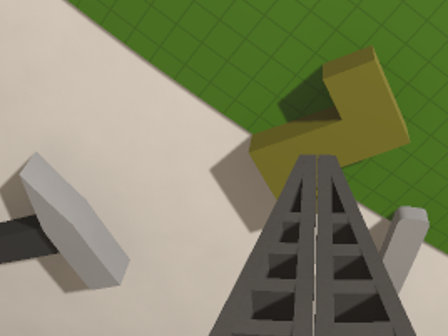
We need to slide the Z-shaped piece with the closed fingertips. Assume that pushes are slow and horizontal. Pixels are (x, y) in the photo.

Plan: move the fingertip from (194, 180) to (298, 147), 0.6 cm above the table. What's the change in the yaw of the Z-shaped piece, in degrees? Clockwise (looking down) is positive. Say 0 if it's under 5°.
0
